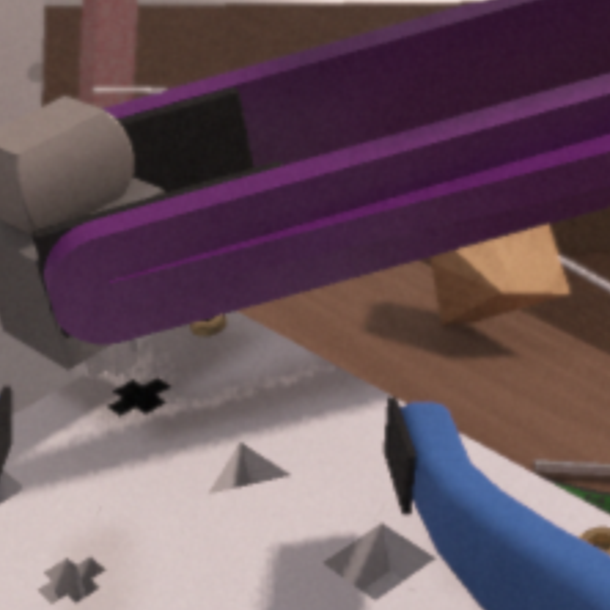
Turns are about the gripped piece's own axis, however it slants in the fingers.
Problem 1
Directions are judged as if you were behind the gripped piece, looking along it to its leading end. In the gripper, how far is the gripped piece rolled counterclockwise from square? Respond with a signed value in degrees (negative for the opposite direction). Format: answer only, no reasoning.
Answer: 28
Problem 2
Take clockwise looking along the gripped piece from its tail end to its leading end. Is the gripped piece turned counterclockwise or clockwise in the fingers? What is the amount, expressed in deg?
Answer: counterclockwise, 28°
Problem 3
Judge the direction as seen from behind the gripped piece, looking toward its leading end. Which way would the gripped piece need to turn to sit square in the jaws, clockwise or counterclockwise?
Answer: clockwise
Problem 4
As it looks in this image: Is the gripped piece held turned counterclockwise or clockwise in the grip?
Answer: counterclockwise
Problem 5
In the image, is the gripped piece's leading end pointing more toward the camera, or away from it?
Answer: away
